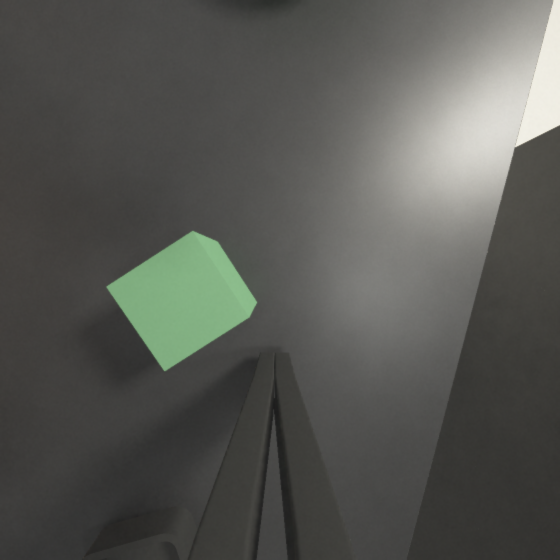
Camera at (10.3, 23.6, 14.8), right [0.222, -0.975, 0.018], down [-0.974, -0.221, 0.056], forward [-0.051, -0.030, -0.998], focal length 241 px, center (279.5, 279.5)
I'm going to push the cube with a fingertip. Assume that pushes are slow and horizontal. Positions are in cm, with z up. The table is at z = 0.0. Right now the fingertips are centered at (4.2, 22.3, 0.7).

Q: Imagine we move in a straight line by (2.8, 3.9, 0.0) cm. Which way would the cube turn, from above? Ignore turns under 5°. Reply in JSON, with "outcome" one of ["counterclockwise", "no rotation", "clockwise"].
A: {"outcome": "no rotation"}

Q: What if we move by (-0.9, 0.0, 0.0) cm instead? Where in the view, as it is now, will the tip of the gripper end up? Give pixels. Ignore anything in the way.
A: (271, 384)

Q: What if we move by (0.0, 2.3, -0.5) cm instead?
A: (238, 358)
